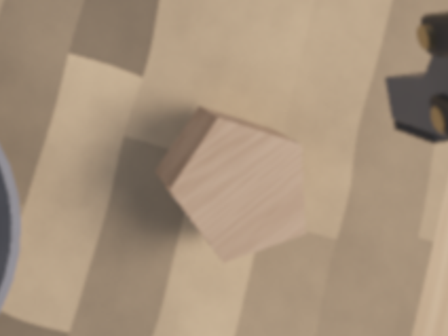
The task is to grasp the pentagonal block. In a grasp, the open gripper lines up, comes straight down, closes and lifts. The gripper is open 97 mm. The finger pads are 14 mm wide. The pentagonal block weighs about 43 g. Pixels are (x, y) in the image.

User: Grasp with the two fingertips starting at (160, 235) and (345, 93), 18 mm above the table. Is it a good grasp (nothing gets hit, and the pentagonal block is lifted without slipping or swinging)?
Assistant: Yes
